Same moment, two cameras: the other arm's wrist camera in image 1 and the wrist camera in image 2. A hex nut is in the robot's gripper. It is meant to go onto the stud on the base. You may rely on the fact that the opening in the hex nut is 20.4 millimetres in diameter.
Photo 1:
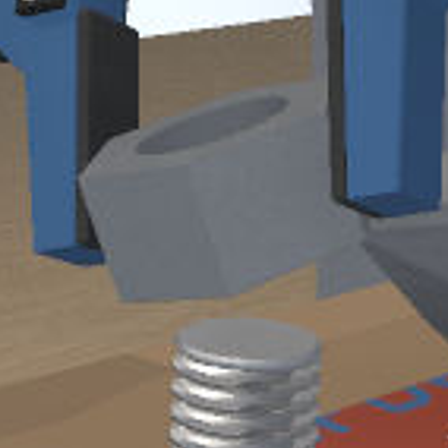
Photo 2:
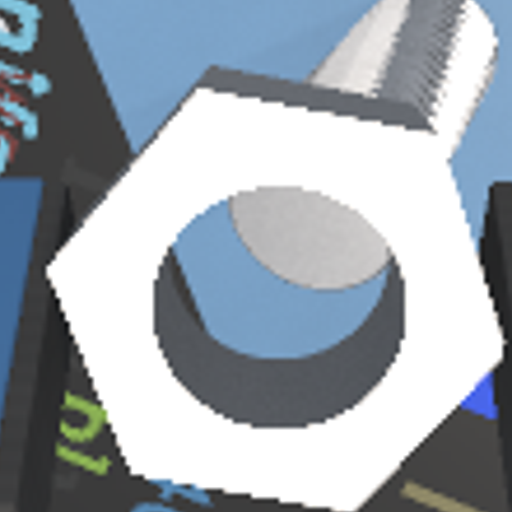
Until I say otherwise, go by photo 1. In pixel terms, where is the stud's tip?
[248, 337]
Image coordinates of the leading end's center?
[252, 249]
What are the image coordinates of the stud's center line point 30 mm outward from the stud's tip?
[261, 109]
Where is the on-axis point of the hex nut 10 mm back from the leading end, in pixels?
[229, 177]
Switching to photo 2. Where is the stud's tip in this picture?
[314, 207]
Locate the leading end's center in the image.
[279, 255]
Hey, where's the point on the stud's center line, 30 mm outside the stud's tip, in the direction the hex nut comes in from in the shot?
[209, 352]
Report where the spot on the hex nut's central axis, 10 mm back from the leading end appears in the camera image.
[279, 286]
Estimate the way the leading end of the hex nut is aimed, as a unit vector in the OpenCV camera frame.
[0.00, -0.28, 0.96]
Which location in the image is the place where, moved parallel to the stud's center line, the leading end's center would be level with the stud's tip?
[314, 206]
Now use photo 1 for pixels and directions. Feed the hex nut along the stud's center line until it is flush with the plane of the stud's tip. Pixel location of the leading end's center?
[248, 337]
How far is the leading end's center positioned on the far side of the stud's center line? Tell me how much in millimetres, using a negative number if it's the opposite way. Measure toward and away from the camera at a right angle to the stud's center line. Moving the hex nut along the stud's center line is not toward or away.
-0.1
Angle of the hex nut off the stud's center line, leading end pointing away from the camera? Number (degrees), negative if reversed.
1.4
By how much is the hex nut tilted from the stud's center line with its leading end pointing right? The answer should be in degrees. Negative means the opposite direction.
20.6
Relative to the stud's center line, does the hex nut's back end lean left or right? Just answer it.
left
